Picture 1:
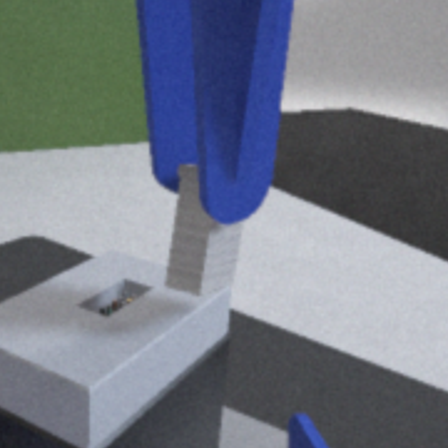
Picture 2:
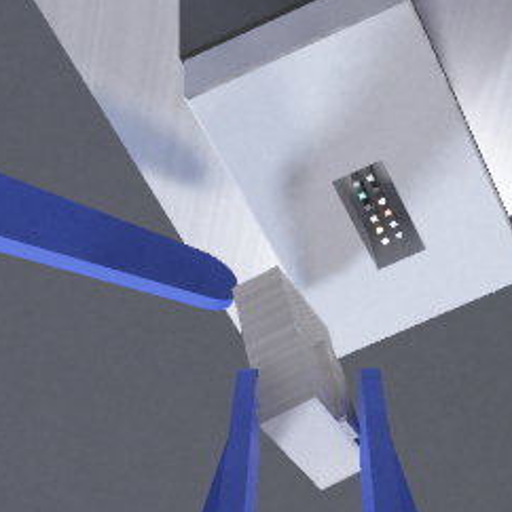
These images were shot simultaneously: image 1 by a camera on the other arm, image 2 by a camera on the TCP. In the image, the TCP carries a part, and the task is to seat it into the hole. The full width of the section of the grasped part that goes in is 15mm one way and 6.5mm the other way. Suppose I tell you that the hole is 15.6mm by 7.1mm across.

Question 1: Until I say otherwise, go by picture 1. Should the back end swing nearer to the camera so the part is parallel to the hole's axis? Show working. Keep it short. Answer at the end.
Leading end at (200, 286)
10 mm back along its center line: (208, 230)
If it were straight, that would be at (204, 232)
The difference has a component of 4.4 px further from the camera
At about 2.02 px/mm, that's 4.4 / 2.02 = 2.2 mm
Its back end leans asin(2.2 / 10) = 13° that way, so its leading end points nearer to the camera
=> Yes
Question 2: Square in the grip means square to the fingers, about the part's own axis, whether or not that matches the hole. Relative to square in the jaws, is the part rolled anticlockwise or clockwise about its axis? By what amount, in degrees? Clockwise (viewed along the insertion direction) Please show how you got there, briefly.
Across its leading end, its midline runs from (183, 282) to (217, 290)
Square in the fingers, that would run from (188, 281) to (212, 291)
So it's rolled about 25° anticlockwise
=> 25° anticlockwise
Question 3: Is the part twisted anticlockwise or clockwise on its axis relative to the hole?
Anticlockwise
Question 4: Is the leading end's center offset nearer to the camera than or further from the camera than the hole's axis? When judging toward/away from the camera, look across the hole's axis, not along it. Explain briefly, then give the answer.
Picture 1: leading end at (200, 286), hole at (116, 296)
Picture 2: leading end at (280, 306), hole at (379, 216)
Let g be the gap along the axis, d the offset away from picture 1's camera, and s the offset to the right in picture 1
s ≈ 15.1 mm
In picture 1 it looks 2.2 mm out along the axis: 0.9 g + 0.44 d - 0.03 s = 2.2
In picture 2 it looks -15.5 mm across the axis (right is positive): 0.64 d - 0.77 s = -15.5
Solving: g = 5.9 mm, d = -6.1 mm
=> Nearer
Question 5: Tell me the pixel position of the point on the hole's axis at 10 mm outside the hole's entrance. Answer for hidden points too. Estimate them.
(117, 247)
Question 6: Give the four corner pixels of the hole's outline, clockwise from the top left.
(75, 305), (124, 278), (154, 287), (106, 317)
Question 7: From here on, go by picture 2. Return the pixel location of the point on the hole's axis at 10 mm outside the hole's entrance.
(393, 261)
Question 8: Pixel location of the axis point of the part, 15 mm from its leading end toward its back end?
(307, 403)
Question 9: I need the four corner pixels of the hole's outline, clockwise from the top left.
(331, 182), (381, 159), (426, 249), (377, 270)
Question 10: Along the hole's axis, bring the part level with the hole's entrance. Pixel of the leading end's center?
(276, 278)
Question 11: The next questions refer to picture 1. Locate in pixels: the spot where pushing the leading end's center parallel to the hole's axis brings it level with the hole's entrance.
(197, 316)
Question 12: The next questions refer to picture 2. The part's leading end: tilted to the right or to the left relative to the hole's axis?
Left
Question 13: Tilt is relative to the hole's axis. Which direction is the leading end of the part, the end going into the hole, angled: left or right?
left
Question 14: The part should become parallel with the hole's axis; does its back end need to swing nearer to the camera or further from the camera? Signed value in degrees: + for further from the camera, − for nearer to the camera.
-13
